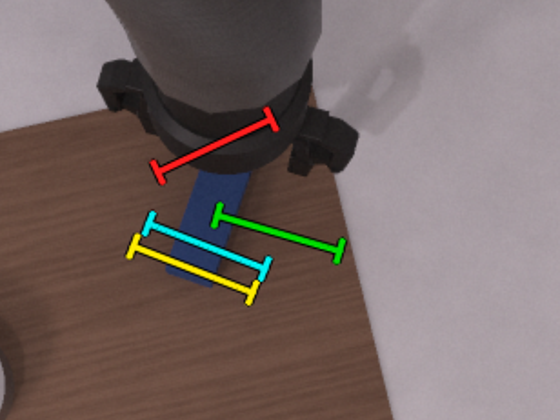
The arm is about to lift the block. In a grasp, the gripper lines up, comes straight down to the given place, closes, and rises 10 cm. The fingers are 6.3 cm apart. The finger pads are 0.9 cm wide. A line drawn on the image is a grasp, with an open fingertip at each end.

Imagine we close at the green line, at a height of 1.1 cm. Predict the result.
A finger hits the block on the way in.
